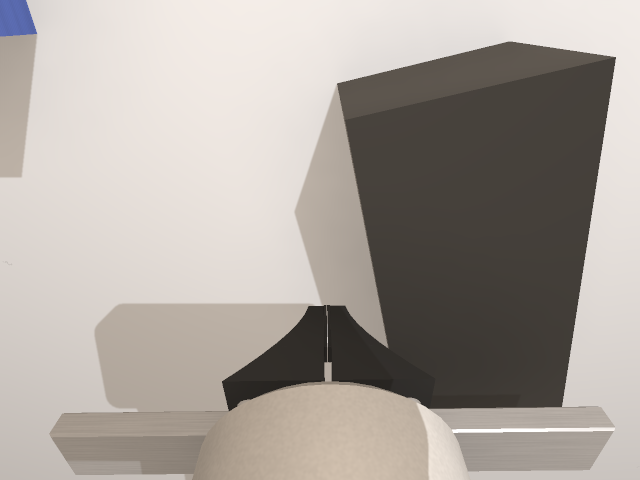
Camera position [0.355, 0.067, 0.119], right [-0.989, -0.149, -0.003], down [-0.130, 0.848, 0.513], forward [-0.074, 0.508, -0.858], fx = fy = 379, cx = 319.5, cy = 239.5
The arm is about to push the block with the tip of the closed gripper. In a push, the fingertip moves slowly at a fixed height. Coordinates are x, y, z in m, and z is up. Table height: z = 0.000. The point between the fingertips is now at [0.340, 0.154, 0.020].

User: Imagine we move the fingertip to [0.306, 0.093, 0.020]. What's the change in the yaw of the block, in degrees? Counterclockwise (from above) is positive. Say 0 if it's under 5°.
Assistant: -31
